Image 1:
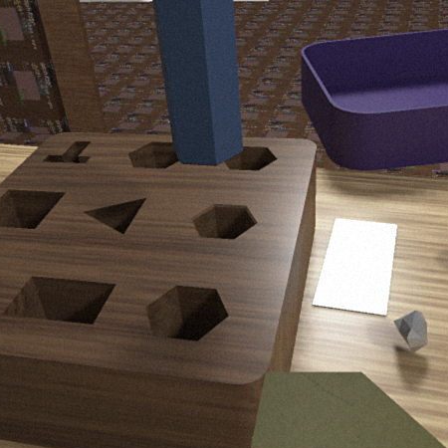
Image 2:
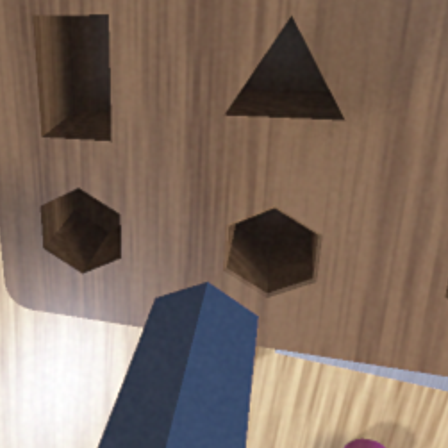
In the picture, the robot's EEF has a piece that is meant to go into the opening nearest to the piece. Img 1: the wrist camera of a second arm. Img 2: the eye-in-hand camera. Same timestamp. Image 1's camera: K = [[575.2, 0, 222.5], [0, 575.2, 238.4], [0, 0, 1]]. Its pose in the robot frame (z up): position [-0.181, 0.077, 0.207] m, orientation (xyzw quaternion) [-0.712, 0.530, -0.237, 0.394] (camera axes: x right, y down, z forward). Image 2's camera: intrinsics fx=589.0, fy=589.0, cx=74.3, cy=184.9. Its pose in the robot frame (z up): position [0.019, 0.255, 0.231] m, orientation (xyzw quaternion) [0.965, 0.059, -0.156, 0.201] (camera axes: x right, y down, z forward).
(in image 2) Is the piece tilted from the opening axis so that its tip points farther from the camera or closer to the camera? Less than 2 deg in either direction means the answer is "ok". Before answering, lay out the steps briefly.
Tip at [203, 328]
30 mm back along its center line: [185, 409]
If it were straight, that would be at [185, 409]
The difference has a component of 0.0 px closer to the camera
At about 3.59 px/mm, that's 0.0 / 3.59 = 0.0 mm
Its tail end leans asin(0.0 / 30) = 0° that way
Answer: ok
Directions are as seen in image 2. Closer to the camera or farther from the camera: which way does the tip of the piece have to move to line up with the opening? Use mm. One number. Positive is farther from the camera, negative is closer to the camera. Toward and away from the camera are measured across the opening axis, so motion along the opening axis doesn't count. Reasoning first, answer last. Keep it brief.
Image 2: tip at [203, 328], opening at [270, 253]
Image 1: tip at [207, 151], opening at [223, 220]
Let g be the gap along the axis, d the offset away from image 2's camera, and s the offset to the right in image 2
s ≈ -14.9 mm
In image 2 it looks 21.1 mm out along the axis: 0.47 g + 0.88 d + 0.07 s = 21.1
In image 1 it looks 28.9 mm out along the axis: 0.83 g - 0.19 d + 0.52 s = 28.9
Solving: g = 44.5 mm, d = 1.4 mm
Answer: -1.4
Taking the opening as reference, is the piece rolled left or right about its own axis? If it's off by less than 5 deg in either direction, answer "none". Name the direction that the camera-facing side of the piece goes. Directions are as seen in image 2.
none
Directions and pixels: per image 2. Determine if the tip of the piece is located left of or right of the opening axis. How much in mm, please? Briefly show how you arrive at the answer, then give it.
Tip at [203, 328], opening at [270, 253]
Gap along the axis ≈ 44.2 mm
Pushed straight in, it lands at [222, 249]
Its miss has a component of 48.6 px left
Scale that way ≈ 3.26 px/mm
Offset = 48.6 / 3.26 = 14.9 mm
Answer: left, 14.9 mm
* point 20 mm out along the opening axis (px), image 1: [219, 184]
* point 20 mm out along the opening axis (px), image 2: [268, 286]
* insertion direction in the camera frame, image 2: [0.33, -0.37, 0.87]
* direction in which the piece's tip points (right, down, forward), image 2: [0.33, -0.37, 0.87]
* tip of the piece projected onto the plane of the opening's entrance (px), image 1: [217, 239]
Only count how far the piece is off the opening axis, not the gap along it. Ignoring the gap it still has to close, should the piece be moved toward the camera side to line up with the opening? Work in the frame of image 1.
No
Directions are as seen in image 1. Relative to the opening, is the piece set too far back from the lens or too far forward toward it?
Too far forward toward the lens, 14.5 mm.
